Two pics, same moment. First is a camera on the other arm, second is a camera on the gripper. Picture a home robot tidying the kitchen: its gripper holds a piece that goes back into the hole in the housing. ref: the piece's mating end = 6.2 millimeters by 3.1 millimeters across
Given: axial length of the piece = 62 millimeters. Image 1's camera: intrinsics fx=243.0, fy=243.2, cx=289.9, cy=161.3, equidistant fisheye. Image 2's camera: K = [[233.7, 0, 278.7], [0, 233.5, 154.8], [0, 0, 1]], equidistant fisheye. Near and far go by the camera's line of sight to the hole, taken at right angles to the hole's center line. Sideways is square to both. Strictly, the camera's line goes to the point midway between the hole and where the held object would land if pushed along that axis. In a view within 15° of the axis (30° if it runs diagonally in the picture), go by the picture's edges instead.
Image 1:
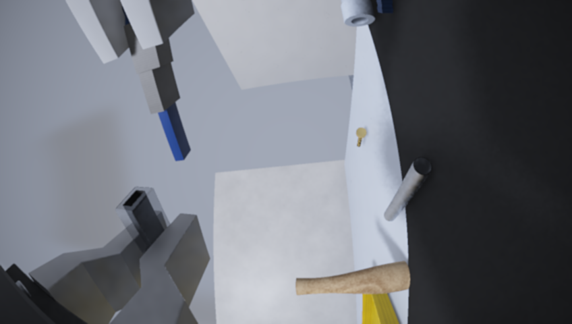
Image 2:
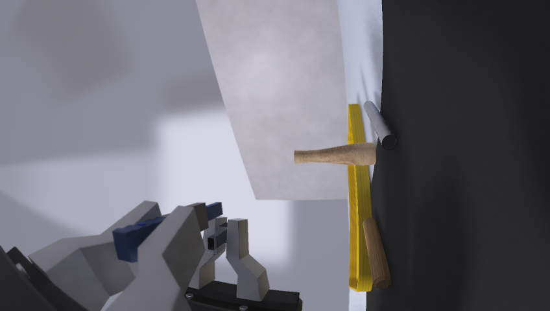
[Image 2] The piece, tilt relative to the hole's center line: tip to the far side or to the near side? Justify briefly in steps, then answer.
If it were straight, the piece would be seen about 26° from end-on
It's seen about 29° from end-on
Its rear end leans 29 - 26 = 3° to the far side, so its tip points to the near side
Answer: Near side
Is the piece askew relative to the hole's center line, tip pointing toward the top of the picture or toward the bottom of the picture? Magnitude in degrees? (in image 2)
0°
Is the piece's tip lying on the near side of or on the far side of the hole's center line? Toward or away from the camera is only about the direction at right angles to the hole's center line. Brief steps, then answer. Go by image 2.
Image 2: tip at (219, 208), hole at (210, 244)
Image 1: tip at (183, 155), hole at (133, 197)
Let g be the gap along the axis, d the offset away from image 2's camera, and s the offset downward in image 2
s ≈ -13.8 mm
In image 2 it looks -13.8 mm out along the axis: 0.54 g + 0.84 d + 0.09 s = -13.8
In image 1 it looks 4.4 mm out along the axis: 0.88 g + 0.17 d - 0.44 s = 4.4
Solving: g = 1.1 mm, d = -15.7 mm
Answer: Near side
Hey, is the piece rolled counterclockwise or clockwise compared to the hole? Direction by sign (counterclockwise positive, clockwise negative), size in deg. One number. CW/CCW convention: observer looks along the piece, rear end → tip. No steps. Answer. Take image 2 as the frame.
7
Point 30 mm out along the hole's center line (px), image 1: (91, 87)
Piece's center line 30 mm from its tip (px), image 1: (153, 60)
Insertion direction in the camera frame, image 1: [0.08, 0.86, 0.51]
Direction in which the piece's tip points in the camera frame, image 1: [0.13, 0.84, 0.52]
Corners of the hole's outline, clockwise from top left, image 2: (207, 237), (213, 238), (214, 250), (207, 249)
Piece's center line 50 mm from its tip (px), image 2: (150, 236)
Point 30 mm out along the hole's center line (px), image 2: (179, 264)
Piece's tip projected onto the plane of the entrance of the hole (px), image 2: (220, 207)
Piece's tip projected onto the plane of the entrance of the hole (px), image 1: (184, 158)
